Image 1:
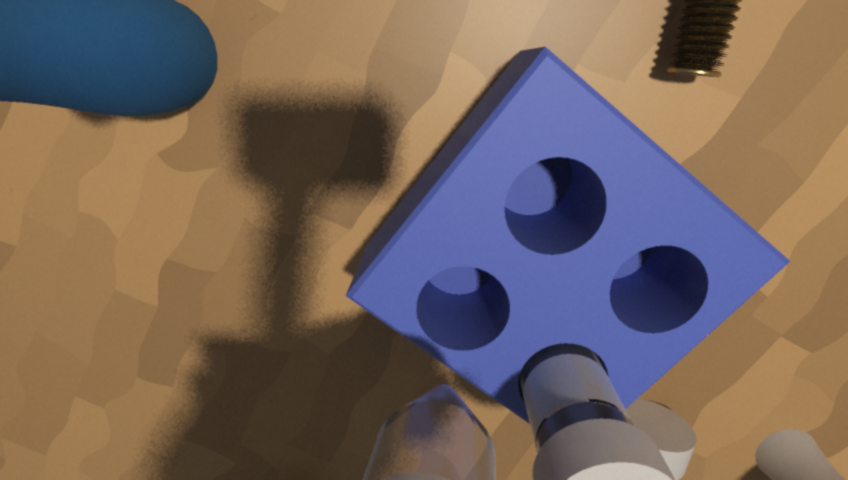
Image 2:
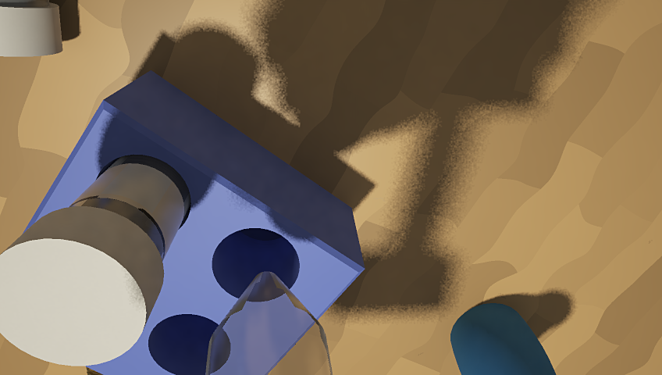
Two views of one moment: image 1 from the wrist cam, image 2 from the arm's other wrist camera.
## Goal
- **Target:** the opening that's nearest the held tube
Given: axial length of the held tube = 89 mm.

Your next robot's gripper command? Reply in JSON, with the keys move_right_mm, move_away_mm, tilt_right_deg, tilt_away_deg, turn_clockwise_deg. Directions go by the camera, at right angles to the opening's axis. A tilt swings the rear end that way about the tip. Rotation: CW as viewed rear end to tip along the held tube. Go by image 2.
{"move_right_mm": -3.4, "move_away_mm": 12.4, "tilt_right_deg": -6, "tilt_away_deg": -4, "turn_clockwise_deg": 0}
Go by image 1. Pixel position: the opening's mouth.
[463, 309]
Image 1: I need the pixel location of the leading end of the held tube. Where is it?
[443, 395]
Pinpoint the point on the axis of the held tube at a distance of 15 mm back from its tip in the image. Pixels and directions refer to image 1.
[438, 431]
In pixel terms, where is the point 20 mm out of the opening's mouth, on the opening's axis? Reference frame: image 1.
[465, 345]
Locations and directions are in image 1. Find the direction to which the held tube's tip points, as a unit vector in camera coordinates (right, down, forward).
[0.12, -0.25, 0.96]
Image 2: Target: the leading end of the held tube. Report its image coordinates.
[266, 281]
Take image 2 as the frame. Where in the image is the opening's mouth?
[256, 266]
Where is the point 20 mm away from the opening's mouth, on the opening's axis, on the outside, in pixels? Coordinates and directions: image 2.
[249, 306]
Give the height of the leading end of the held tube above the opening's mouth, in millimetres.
25.1
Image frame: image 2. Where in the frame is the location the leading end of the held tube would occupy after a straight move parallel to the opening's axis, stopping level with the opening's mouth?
[271, 233]
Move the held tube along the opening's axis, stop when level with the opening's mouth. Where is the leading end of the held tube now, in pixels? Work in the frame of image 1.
[443, 344]
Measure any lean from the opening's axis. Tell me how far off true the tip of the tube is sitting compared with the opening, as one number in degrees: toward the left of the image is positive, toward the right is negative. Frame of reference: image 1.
-5°
